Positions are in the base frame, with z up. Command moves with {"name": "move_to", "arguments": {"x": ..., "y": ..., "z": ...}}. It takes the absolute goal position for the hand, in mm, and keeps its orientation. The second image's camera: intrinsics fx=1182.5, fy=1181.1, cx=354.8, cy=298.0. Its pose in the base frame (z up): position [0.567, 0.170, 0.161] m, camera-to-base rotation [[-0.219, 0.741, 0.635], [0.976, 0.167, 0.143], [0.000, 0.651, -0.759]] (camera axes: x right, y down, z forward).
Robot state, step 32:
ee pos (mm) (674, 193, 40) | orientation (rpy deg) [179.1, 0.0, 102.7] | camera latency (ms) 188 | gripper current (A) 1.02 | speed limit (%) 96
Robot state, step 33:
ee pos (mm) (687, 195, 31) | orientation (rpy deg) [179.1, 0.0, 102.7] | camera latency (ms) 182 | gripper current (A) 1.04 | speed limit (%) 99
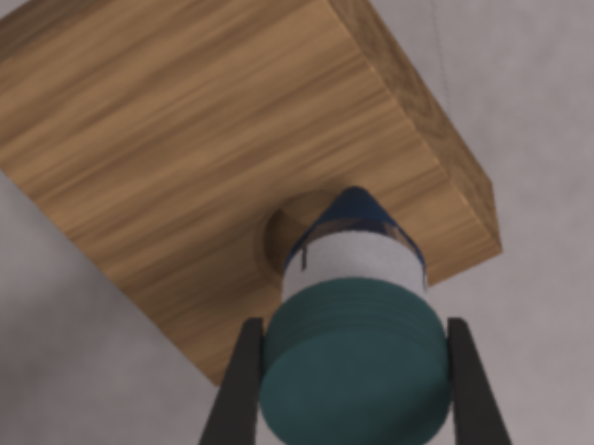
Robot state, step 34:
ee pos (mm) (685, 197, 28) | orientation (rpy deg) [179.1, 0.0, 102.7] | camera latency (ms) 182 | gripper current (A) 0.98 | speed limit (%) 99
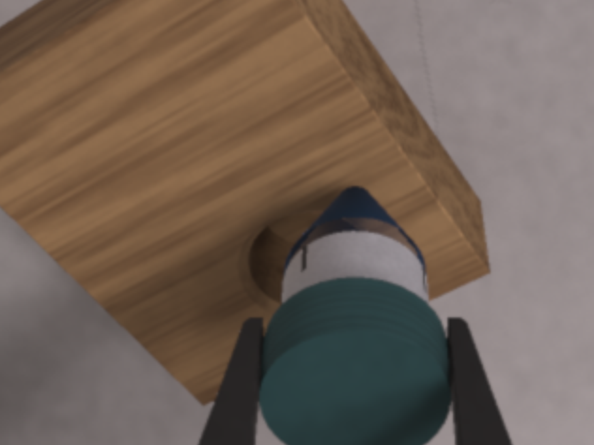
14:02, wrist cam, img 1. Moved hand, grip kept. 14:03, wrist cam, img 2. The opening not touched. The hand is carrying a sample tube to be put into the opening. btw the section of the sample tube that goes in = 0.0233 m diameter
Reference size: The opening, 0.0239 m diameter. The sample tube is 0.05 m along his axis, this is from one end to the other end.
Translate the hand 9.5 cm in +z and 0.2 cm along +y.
{"name": "move_to", "arguments": {"x": 685, "y": 199, "z": 123}}
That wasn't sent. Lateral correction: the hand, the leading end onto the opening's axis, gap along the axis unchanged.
{"name": "move_to", "arguments": {"x": 703, "y": 193, "z": 28}}
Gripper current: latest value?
0.98 A
